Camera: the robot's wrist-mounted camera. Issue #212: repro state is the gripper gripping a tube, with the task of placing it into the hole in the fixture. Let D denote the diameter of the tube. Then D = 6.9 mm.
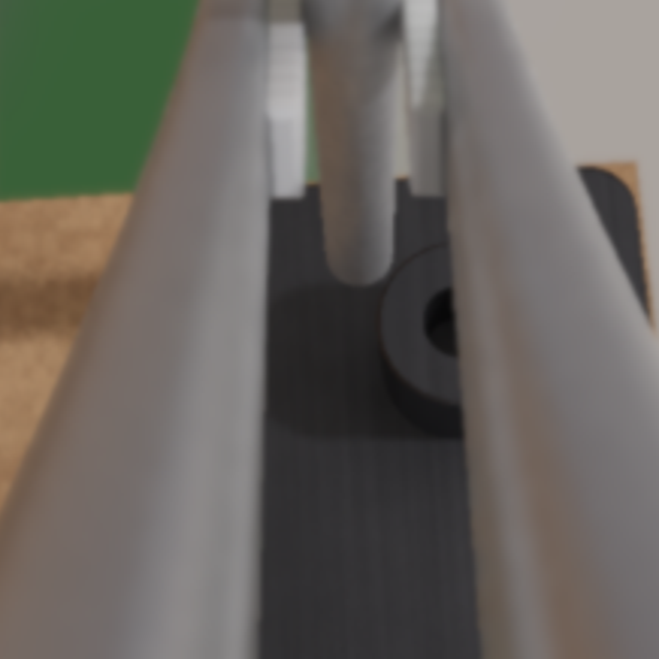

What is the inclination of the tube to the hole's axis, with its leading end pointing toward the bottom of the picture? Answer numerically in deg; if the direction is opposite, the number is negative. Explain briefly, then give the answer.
Leading end at (359, 253)
50 mm back along its center line: (355, 124)
If it were straight, that would be at (338, 95)
The difference has a component of 29.3 px toward the bottom of the picture
At about 11.38 px/mm, that's 29.3 / 11.38 = 2.6 mm
Its back end leans asin(2.6 / 50) = 3° that way, so its leading end points toward the top of the picture
Answer: -3

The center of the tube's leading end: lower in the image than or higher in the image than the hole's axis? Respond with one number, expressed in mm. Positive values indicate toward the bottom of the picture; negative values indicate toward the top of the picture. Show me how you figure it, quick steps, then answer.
Leading end at (359, 253), hole at (459, 321)
Gap along the axis ≈ 0.4 mm
Pushed straight in, it lands at (359, 254)
Its miss has a component of 69.0 px toward the top of the picture
Scale that way ≈ 9.51 px/mm
Offset = 69.0 / 9.51 = 7.3 mm
Answer: -7.3

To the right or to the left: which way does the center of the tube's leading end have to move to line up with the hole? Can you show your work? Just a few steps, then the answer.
Leading end at (359, 253), hole at (459, 321)
Gap along the axis ≈ 0.4 mm
Pushed straight in, it lands at (359, 254)
Its miss has a component of 98.4 px to the left
Scale that way ≈ 9.69 px/mm
Offset = 98.4 / 9.69 = 10.2 mm
Answer: right

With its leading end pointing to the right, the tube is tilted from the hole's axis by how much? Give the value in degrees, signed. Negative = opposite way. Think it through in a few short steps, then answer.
Leading end at (359, 253)
50 mm back along its center line: (355, 124)
If it were straight, that would be at (338, 95)
The difference has a component of 16.6 px to the right
At about 11.97 px/mm, that's 16.6 / 11.97 = 1.4 mm
Its back end leans asin(1.4 / 50) = 2° that way, so its leading end points to the left
Answer: -2
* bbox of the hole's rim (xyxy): [422, 285, 495, 357]
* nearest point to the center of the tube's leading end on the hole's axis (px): (459, 320)
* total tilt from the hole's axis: 3°
